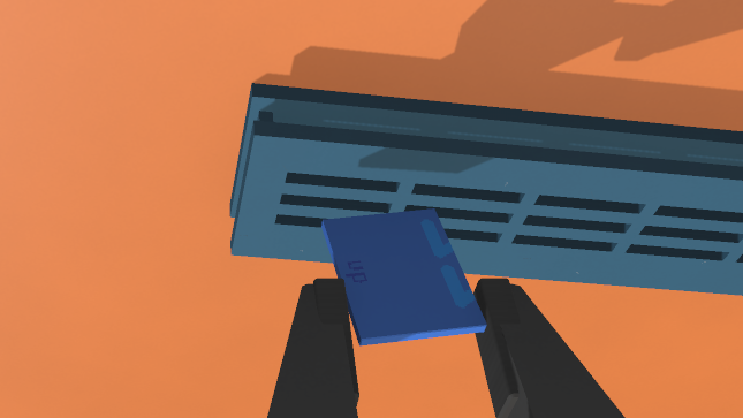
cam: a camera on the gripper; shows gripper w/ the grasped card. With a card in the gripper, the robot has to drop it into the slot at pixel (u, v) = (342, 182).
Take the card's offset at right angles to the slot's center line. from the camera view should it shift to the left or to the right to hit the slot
to the left
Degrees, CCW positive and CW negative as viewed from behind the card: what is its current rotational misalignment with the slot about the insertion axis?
7°
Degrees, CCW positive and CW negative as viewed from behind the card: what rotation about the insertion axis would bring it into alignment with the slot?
-7°
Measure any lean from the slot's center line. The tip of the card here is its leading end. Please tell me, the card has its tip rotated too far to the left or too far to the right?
Too far to the left.
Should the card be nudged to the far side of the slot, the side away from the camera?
No
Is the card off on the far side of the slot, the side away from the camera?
Yes
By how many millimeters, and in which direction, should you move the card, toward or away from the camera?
2.2 mm toward the camera
